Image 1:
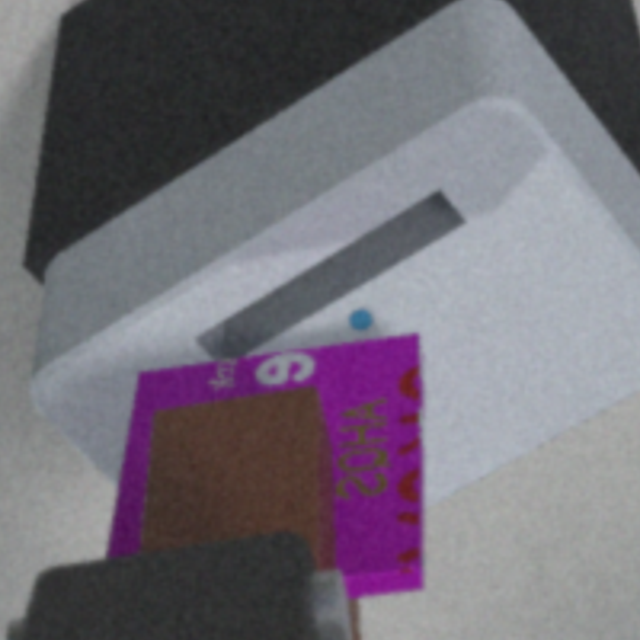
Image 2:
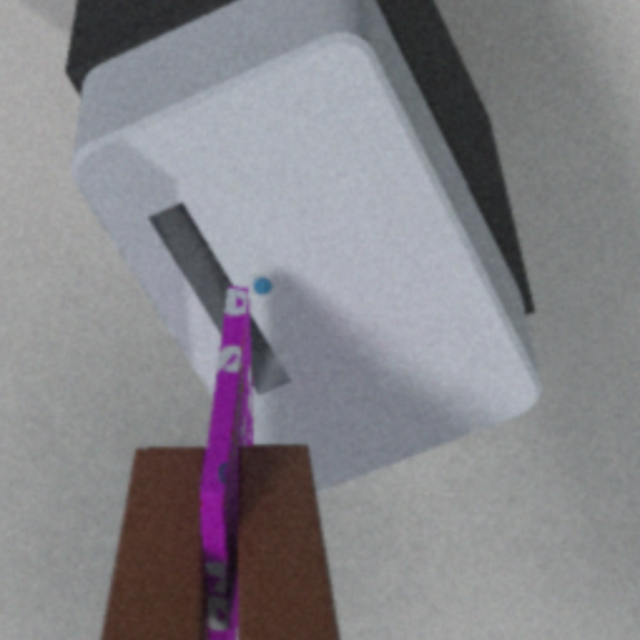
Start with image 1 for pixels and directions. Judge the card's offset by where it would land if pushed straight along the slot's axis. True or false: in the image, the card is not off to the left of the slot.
False

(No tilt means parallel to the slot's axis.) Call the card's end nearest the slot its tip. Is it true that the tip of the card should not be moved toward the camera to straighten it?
No

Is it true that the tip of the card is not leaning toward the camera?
Yes

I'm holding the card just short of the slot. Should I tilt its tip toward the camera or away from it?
Toward the camera.

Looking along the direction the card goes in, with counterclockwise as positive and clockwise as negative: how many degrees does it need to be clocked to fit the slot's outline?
25°

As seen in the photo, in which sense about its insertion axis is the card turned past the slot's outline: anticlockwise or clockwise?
clockwise

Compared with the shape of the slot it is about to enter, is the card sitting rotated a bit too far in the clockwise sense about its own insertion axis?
Yes

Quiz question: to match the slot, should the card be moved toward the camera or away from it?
Toward it

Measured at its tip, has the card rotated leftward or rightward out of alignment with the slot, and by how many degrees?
Rightward, 3°

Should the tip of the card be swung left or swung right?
It should be swung left.
